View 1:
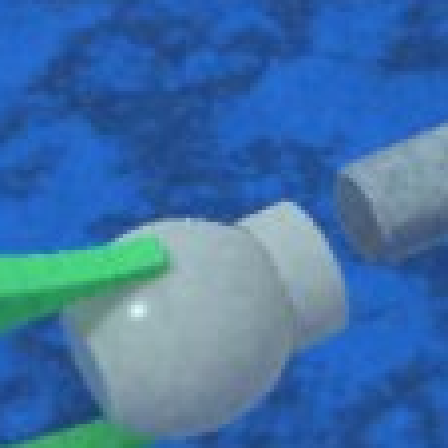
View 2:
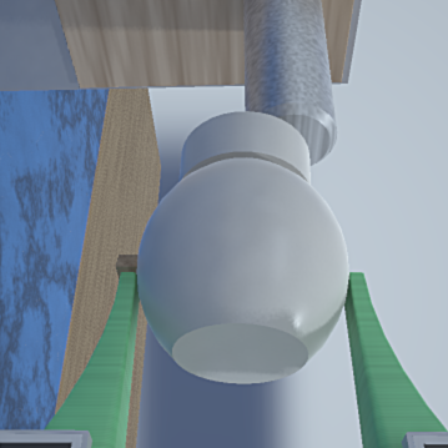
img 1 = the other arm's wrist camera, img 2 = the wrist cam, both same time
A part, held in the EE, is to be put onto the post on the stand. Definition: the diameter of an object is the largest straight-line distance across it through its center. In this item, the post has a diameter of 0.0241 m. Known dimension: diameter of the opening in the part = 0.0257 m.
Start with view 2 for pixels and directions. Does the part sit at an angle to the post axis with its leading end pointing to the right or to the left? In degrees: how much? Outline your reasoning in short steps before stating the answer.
Leading end at (245,160)
50 mm back along its center line: (240,338)
If it were straight, that would be at (247,338)
The difference has a component of 7.0 px to the left
At about 4.83 px/mm, that's 7.0 / 4.83 = 1.4 mm
Its tail end leans asin(1.4 / 50) = 2° that way, so its leading end points to the right
So: 2 degrees right

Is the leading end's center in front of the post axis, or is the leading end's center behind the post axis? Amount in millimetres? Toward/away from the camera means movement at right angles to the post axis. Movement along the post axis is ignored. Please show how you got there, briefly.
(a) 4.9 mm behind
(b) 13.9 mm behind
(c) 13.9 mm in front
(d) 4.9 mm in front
View 2: leading end at (245,160), post at (291,144)
View 1: leading end at (312,266), post at (357,219)
Let g be the gap along the axis, d the offset away from view 2's camera, and s the offset to the right in view 2
s ≈ -11.9 mm
In view 2 it looks 2.8 mm out along the axis: 0.7 g + 0.71 d + 0.04 s = 2.8
In view 1 it looks 13.3 mm out along the axis: 0.92 g - 0.29 d - 0.25 s = 13.3
Solving: g = 9.7 mm, d = -4.9 mm
So: d

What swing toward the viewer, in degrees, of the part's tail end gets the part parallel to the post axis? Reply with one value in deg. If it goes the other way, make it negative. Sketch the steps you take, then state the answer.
Leading end at (245,160)
50 mm back along its center line: (240,338)
If it were straight, that would be at (247,338)
The difference has a component of 0.2 px away from the viewer
At about 2.27 px/mm, that's 0.2 / 2.27 = 0.1 mm
Its tail end leans asin(0.1 / 50) = 0° that way
So: 0

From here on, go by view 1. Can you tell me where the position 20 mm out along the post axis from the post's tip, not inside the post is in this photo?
(277,253)

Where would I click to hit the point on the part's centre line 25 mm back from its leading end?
(213,312)

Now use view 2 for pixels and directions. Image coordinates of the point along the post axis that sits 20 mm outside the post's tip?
(295,203)

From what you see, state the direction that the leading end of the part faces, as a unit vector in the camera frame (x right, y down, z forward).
[0.04, -0.86, 0.52]

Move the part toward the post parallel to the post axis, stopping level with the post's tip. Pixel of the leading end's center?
(244,132)

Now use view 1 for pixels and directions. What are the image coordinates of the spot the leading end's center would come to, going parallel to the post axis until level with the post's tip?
(348,250)
